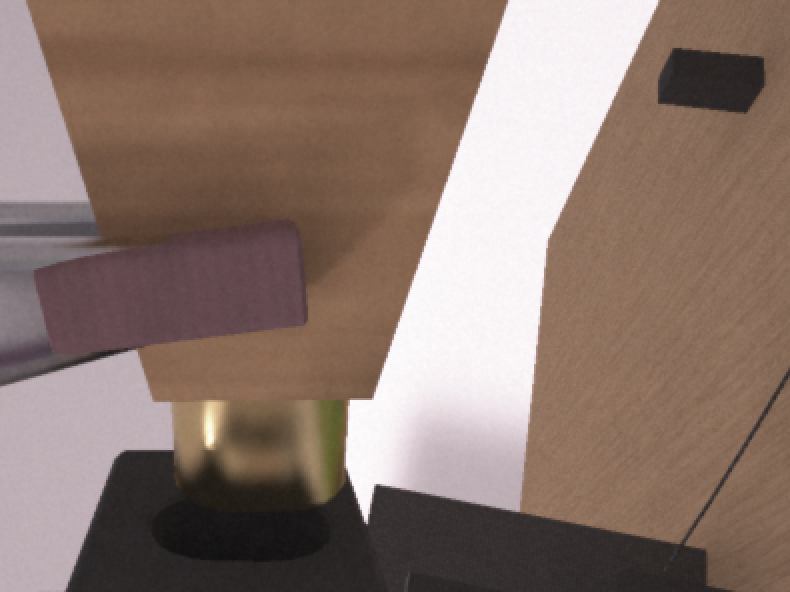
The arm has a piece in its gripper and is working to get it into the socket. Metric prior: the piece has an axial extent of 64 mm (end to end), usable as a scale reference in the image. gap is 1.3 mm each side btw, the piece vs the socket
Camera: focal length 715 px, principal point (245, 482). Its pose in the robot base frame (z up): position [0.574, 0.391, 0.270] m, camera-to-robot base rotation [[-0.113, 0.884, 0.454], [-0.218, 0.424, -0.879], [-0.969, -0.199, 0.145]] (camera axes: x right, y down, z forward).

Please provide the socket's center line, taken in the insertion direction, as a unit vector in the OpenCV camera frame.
[-0.02, 0.90, 0.44]
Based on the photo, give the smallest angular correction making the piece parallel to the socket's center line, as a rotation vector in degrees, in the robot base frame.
[0, -1, 2]
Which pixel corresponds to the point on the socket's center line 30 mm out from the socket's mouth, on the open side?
(245, 330)
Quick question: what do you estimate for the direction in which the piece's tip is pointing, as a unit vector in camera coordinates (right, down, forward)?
[0.01, 0.89, 0.46]
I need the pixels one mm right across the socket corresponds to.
6.4
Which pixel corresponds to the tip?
(260, 482)
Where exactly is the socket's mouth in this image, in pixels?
(240, 521)
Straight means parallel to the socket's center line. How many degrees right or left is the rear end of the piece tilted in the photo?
2° left.
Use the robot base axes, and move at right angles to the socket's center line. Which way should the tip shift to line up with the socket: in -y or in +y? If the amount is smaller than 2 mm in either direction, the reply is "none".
none
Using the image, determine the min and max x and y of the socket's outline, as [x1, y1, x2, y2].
[151, 491, 330, 558]
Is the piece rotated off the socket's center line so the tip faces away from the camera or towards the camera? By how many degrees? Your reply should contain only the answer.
away, 1°
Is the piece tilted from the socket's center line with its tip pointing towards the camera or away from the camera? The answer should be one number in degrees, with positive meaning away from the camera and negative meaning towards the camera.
1
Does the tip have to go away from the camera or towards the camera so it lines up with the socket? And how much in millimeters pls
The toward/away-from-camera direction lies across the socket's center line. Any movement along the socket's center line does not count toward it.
0 mm
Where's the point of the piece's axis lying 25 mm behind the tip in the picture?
(260, 318)
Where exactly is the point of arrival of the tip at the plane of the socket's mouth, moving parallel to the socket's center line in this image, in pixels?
(258, 522)
